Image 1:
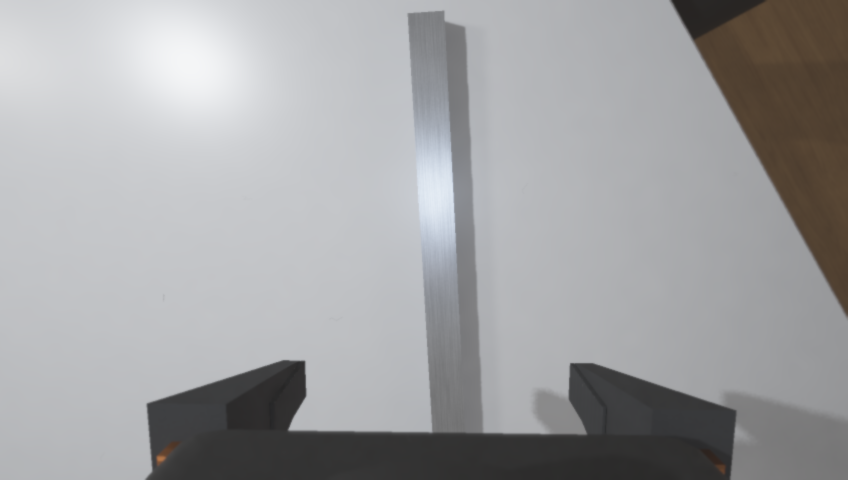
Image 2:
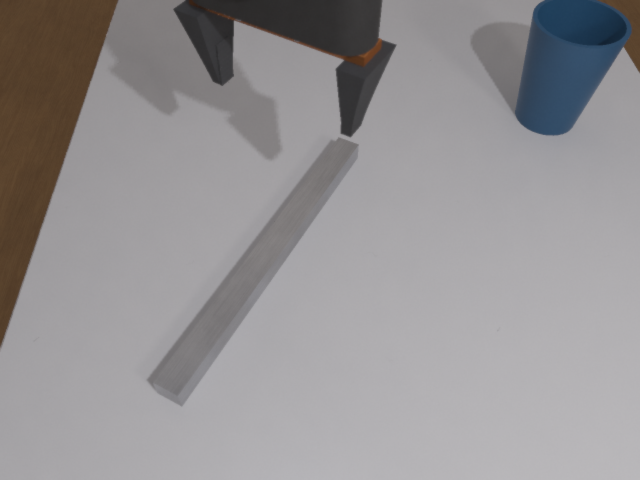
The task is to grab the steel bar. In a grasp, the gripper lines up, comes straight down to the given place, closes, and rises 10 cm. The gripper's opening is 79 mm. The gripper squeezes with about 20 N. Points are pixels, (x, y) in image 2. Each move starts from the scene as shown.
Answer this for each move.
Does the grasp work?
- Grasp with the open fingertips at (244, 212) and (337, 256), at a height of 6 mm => Yes
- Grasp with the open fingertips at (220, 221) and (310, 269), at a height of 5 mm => Yes
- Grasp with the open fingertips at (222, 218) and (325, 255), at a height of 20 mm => No
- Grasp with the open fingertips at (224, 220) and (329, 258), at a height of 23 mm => No
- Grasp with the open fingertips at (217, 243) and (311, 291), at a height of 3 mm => Yes
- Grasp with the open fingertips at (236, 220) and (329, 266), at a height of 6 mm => Yes
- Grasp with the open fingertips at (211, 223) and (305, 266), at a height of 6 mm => Yes
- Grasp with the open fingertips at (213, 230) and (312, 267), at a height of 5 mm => Yes
